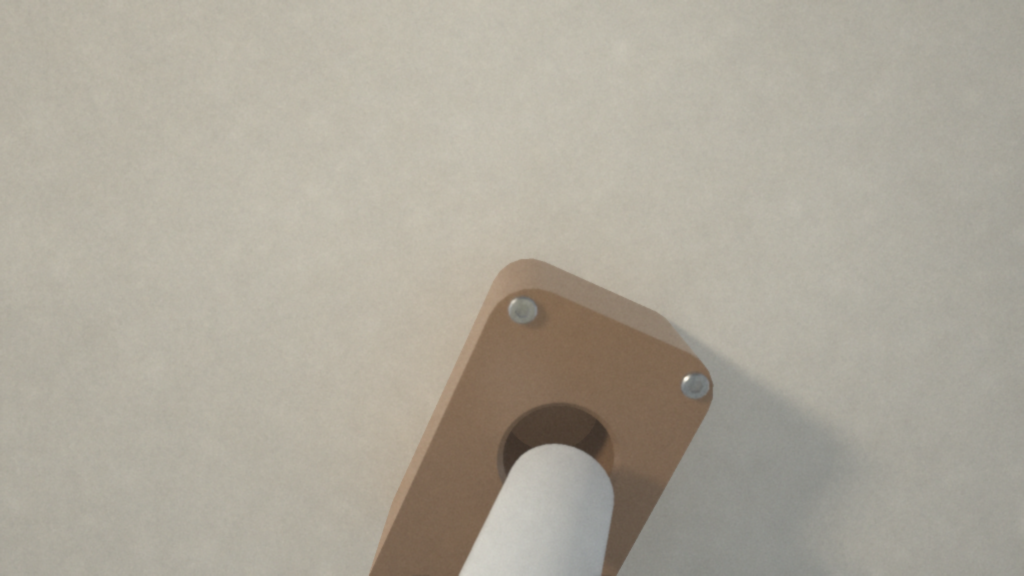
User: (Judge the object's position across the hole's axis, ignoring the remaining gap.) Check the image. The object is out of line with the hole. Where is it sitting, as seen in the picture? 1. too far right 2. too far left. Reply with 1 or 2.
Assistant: 2
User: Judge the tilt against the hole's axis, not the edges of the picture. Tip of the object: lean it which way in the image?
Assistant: Left
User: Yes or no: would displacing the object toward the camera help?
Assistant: Yes
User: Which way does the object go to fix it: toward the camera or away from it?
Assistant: Toward the camera, 2 mm.
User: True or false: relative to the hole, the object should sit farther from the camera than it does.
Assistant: False
